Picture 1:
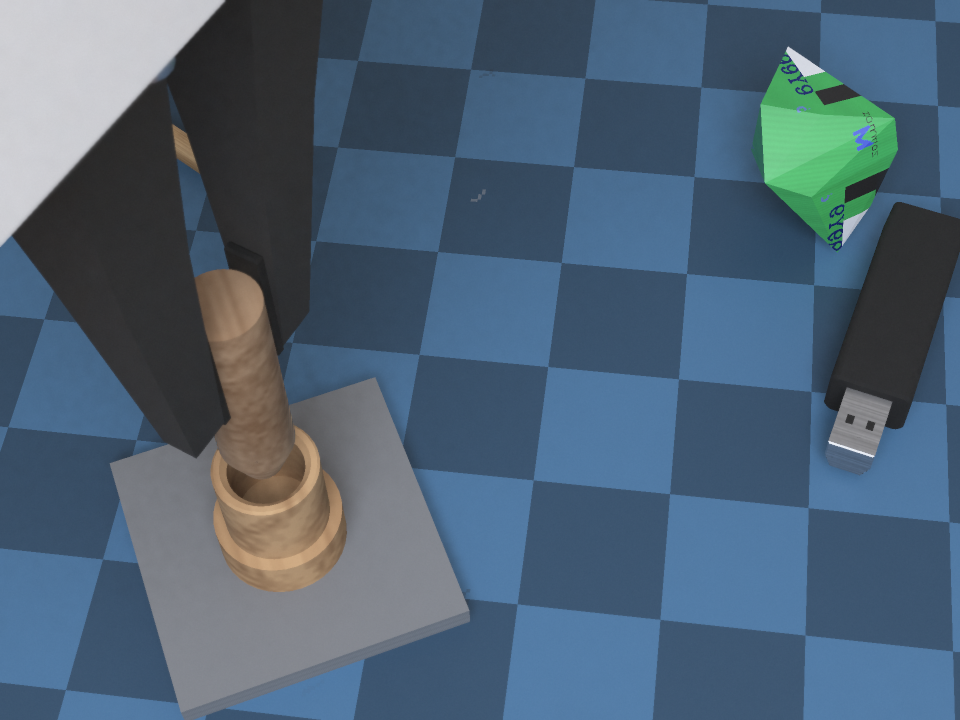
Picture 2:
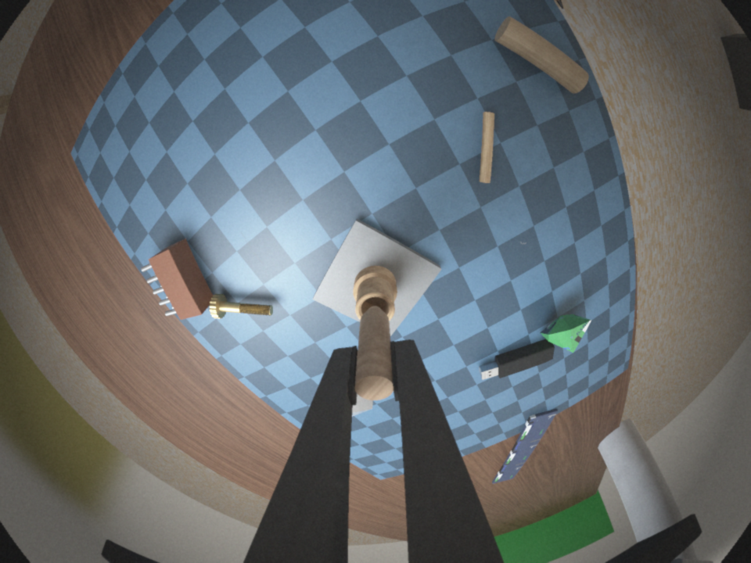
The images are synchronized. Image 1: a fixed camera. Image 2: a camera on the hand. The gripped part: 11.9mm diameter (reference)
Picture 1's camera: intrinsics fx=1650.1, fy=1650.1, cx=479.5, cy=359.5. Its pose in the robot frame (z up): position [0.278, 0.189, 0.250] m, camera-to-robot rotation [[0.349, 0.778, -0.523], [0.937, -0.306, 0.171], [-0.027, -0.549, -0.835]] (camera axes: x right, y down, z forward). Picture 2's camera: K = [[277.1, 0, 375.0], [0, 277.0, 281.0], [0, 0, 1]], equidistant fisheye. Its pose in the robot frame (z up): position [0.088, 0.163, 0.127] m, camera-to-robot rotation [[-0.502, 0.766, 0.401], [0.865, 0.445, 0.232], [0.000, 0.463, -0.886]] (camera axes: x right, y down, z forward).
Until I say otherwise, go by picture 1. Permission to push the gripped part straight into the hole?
Yes. It's lined up and straight, so slide it straight in.
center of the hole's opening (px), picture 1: (265, 465)
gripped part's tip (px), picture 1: (262, 461)
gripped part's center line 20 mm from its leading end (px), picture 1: (243, 393)
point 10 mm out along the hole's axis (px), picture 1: (256, 432)
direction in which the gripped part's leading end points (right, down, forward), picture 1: [0.03, 0.55, 0.84]
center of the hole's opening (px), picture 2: (375, 310)
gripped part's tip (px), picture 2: (374, 312)
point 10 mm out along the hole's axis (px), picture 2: (375, 324)
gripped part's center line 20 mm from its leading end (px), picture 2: (374, 342)
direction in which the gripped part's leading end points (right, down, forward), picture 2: [0.00, -0.46, 0.89]
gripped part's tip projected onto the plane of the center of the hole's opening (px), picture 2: (374, 310)
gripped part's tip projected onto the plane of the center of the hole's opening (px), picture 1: (264, 466)
